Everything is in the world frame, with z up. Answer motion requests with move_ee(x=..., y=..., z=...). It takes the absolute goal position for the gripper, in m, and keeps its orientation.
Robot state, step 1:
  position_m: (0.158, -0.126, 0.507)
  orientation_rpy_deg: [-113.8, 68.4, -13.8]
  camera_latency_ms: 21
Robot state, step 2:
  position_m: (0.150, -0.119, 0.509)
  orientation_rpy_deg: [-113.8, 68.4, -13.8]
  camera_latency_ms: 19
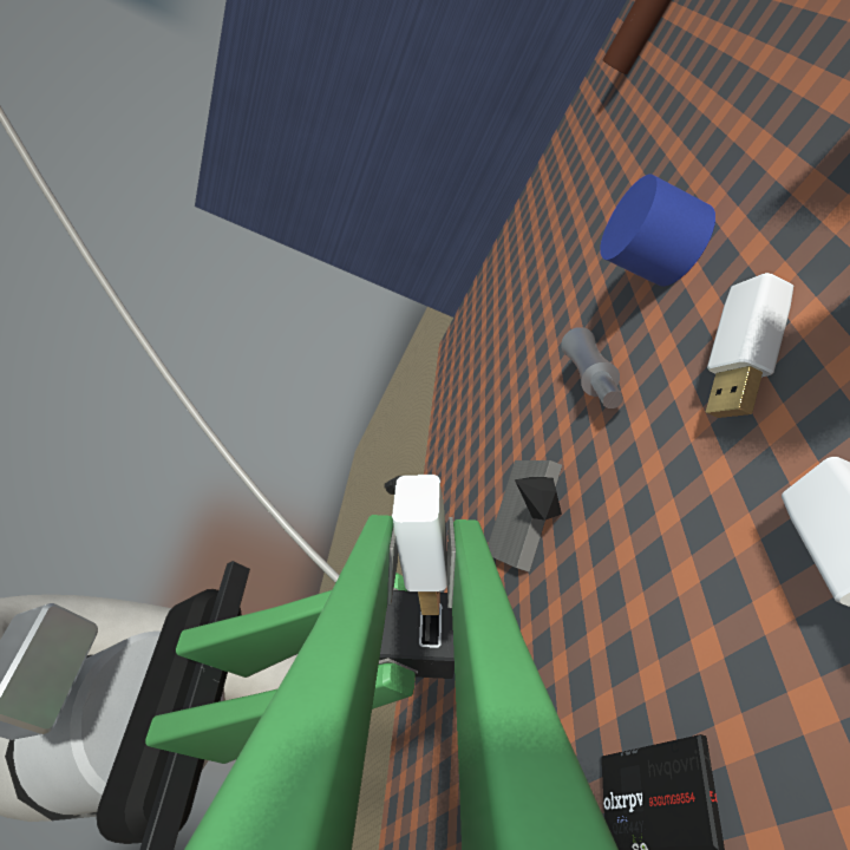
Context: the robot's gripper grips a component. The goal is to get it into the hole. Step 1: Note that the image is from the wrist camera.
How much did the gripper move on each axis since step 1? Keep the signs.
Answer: (-0.008, 0.007, 0.002)
